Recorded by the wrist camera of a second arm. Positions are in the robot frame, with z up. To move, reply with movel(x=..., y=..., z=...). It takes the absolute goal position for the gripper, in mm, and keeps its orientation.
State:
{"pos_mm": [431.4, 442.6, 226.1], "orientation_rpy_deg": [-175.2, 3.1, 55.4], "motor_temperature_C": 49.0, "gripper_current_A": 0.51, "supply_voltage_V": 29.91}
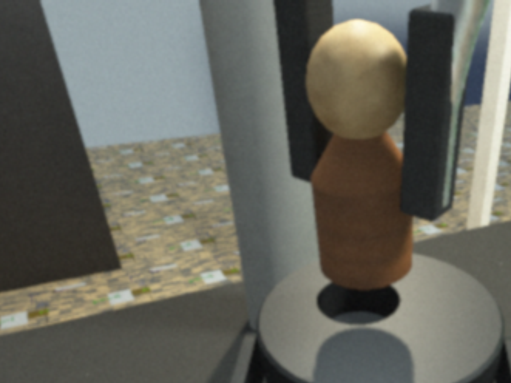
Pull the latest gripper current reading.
0.51 A
